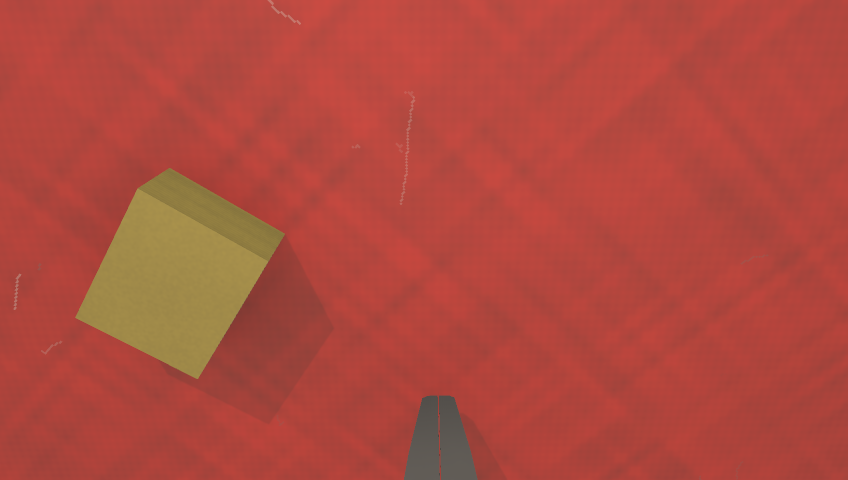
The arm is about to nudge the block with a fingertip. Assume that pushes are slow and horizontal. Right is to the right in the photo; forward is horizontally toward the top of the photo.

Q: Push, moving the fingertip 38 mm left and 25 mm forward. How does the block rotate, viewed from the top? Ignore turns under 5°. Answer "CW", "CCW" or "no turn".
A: no turn

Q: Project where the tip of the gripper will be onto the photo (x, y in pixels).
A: (221, 291)

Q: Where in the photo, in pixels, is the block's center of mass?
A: (183, 274)

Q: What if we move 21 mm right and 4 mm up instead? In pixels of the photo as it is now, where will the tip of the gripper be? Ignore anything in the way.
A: (552, 419)
